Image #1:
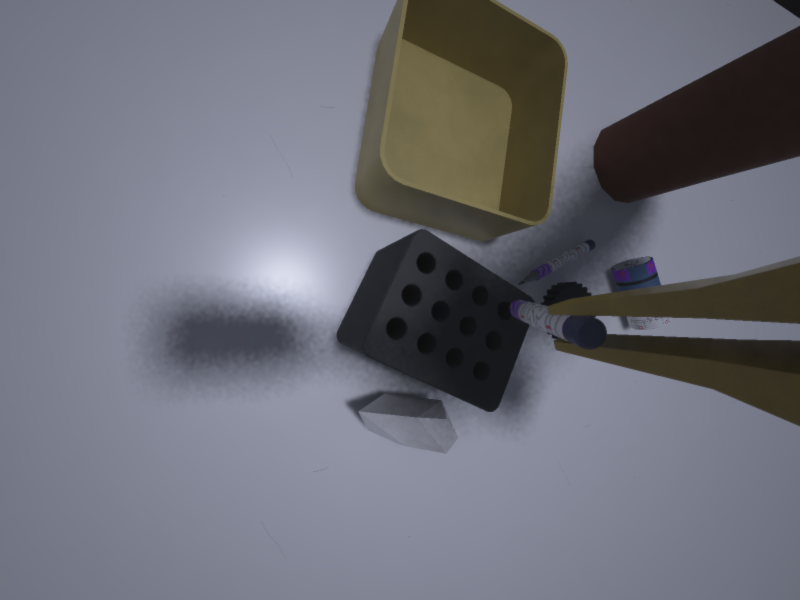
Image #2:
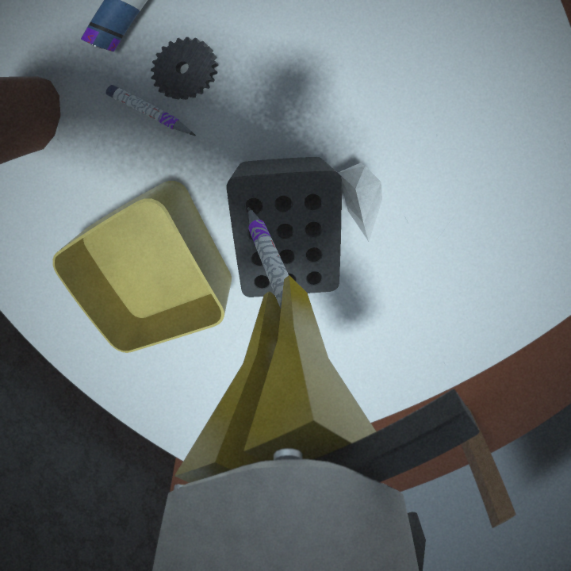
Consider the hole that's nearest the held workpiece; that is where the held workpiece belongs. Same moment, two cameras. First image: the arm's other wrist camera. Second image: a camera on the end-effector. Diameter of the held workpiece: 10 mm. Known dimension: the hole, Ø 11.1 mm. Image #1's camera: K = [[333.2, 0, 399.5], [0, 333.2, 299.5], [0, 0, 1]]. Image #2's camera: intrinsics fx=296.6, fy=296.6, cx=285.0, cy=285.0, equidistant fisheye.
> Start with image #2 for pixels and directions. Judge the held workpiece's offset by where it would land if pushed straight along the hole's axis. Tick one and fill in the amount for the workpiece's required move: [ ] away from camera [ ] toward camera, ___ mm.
Toward camera, 1 mm

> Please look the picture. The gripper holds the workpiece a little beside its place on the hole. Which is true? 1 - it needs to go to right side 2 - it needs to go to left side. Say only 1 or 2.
1

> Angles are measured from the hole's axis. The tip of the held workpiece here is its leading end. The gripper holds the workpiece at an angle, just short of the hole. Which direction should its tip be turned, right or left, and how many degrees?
Right, 21 degrees

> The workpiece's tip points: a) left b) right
a

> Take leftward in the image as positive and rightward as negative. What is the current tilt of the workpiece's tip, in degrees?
21°

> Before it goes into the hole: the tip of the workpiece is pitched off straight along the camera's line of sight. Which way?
Toward the lens

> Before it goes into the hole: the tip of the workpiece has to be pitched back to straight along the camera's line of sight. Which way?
Away from the lens

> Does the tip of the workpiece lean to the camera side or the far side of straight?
It leans to the camera side, by 15°.
